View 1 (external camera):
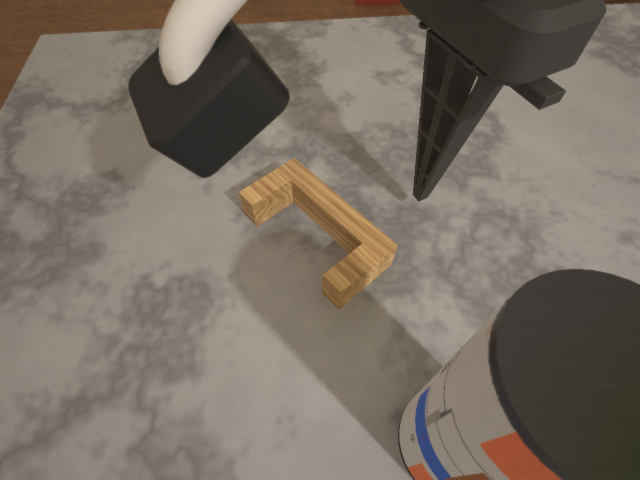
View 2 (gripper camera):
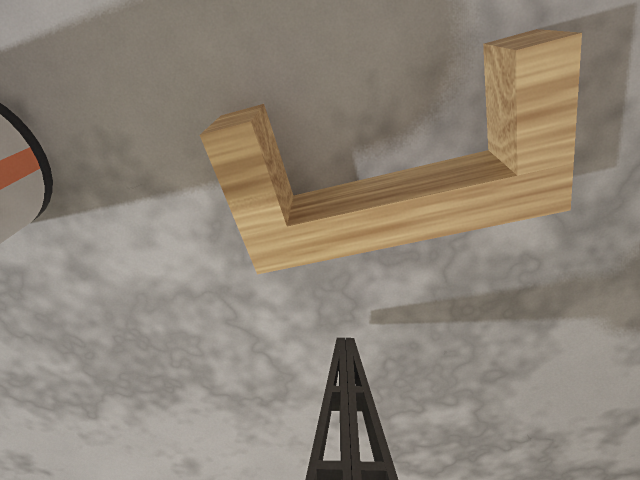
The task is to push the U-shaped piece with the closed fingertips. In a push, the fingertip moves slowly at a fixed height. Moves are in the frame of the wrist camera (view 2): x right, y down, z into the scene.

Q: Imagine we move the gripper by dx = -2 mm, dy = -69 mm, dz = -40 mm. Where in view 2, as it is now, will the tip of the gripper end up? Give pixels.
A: [348, 150]

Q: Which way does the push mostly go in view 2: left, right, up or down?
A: up

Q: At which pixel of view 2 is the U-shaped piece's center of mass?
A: [390, 180]

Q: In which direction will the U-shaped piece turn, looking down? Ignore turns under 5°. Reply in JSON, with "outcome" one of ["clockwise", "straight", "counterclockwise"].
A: {"outcome": "clockwise"}
